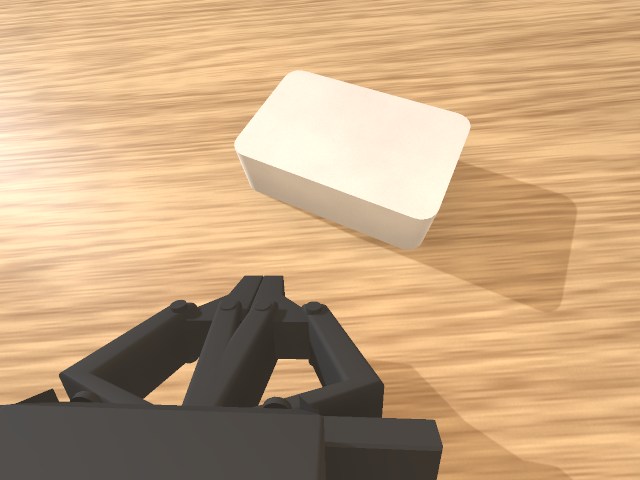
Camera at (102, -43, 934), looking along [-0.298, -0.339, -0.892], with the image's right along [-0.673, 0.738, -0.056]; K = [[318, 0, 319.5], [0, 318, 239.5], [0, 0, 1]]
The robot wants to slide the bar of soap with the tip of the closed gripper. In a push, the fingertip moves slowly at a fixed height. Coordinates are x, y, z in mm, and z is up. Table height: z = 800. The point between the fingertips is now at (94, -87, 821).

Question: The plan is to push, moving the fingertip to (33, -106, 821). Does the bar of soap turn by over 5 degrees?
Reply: No.
